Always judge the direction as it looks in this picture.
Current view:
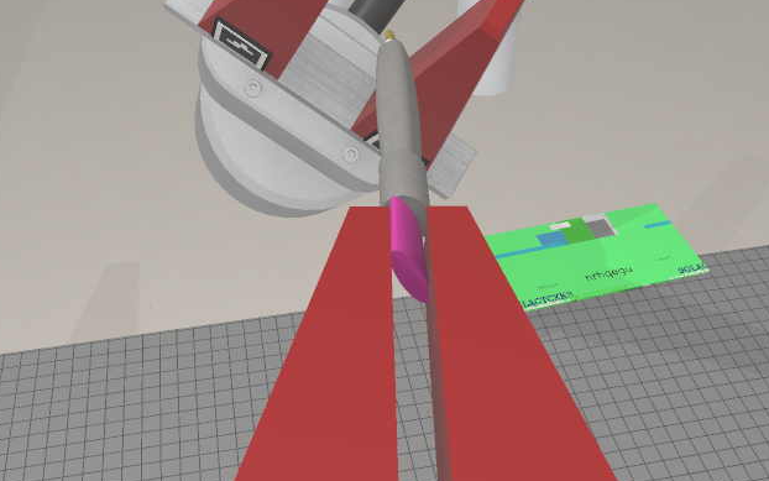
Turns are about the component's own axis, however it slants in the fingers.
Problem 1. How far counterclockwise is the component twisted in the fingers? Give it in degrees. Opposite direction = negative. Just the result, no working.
27
